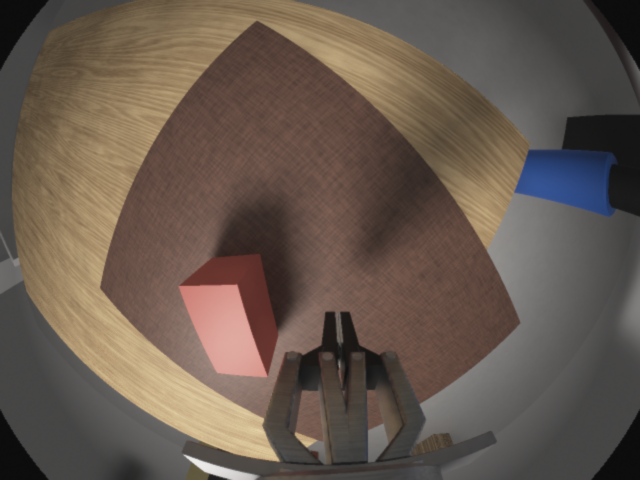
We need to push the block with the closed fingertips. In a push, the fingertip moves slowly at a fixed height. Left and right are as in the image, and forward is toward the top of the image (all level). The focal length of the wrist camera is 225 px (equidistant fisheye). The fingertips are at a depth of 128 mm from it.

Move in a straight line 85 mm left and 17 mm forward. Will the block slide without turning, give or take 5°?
No
